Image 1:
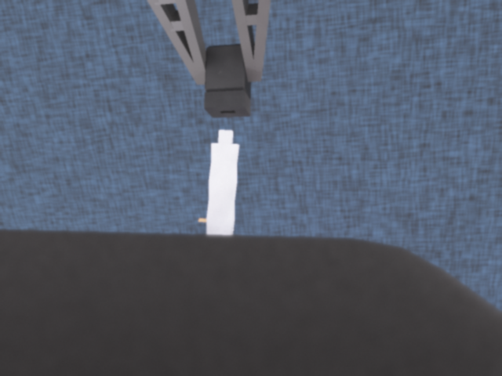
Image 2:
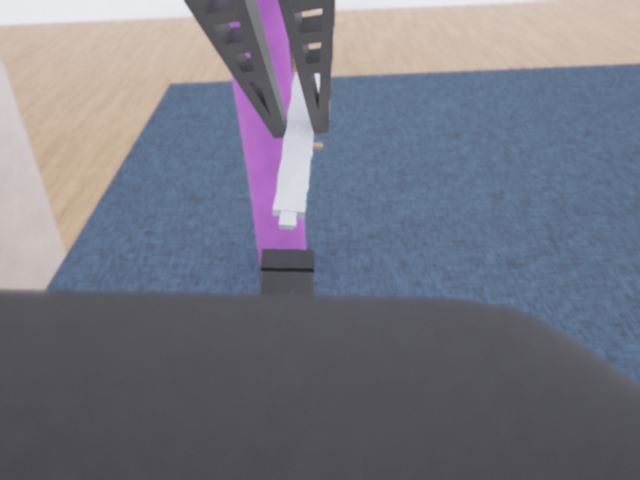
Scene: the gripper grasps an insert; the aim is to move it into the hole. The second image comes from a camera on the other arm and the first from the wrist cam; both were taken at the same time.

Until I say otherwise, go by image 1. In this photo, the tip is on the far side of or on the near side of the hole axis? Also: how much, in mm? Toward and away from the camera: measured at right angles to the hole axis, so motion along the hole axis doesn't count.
near side, 4.1 mm
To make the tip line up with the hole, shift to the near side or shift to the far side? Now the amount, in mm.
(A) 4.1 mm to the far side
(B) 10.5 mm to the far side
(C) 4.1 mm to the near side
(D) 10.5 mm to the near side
A
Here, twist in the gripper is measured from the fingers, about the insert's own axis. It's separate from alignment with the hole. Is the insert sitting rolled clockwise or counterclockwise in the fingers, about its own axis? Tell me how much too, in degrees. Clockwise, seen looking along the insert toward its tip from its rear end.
Unclear from this view: somewhere between 5 degrees counterclockwise and 35 degrees counterclockwise. I'd look again from closer, or from another side.
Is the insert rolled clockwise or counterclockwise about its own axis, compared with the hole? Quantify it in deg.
Unclear from this view: probably between 21 degrees clockwise and 9 degrees counterclockwise. A closer look or another angle would help.
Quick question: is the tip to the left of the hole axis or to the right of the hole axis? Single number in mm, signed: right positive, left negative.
-0.4
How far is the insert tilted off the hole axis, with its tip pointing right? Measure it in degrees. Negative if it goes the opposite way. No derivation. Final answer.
+2
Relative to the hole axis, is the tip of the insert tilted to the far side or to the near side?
near side
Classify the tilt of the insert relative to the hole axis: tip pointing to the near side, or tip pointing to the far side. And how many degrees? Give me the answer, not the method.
near side, 9 degrees
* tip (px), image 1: (226, 130)
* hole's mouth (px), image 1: (227, 112)
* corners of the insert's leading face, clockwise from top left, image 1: (219, 130), (231, 130), (233, 131), (220, 130)
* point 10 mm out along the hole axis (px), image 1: (226, 138)
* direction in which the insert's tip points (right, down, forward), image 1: [0.06, -1.00, 0.00]
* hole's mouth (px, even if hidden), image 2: (288, 258)
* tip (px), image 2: (287, 226)
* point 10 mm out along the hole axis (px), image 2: (290, 227)
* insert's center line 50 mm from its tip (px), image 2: (303, 106)
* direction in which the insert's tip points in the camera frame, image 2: [-0.08, 0.82, -0.56]
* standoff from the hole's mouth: 8.1 mm
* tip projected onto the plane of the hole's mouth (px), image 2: (285, 252)
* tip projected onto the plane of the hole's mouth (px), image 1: (226, 108)
